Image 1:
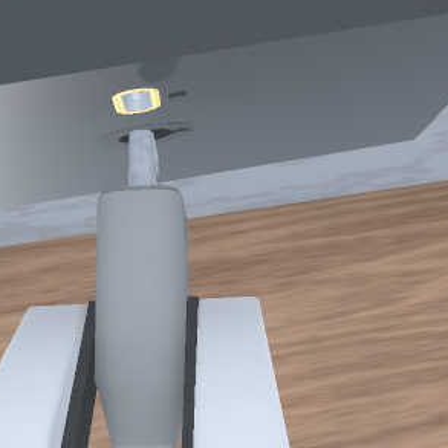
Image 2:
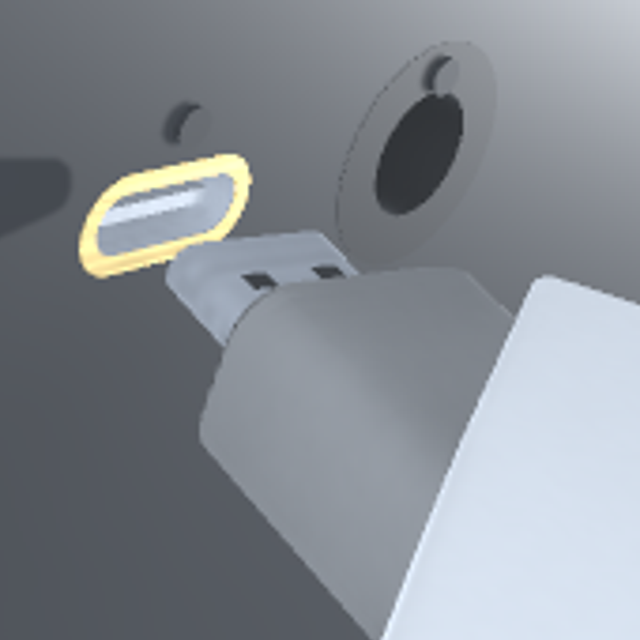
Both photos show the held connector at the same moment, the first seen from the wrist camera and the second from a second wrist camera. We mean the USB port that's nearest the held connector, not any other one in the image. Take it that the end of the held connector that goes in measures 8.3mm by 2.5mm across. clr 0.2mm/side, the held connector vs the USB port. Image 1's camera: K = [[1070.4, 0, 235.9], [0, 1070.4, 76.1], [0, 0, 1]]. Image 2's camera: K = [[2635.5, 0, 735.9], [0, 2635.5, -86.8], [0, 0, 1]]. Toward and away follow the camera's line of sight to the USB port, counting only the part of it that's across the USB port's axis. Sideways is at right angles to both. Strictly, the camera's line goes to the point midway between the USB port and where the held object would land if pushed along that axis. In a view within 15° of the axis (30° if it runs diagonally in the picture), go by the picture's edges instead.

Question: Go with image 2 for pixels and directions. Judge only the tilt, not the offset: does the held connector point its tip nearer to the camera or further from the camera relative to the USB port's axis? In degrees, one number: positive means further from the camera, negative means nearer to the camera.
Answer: 8
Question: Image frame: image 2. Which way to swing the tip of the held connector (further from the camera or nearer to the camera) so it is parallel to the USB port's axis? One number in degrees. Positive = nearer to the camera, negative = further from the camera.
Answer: 8
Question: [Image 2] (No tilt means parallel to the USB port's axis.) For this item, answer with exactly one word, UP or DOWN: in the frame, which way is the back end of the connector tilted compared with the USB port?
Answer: DOWN
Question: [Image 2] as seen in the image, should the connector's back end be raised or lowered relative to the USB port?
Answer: it should be raised.
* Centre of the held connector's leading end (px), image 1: (143, 144)
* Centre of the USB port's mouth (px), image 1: (137, 101)
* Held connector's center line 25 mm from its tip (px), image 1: (144, 389)
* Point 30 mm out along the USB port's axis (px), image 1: (182, 394)
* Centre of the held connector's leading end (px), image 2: (244, 257)
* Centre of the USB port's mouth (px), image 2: (167, 213)
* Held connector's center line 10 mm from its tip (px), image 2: (374, 394)
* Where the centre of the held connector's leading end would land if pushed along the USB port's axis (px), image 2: (166, 213)
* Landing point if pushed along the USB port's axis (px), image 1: (137, 101)
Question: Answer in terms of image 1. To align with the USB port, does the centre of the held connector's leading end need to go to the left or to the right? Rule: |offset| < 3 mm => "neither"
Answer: neither
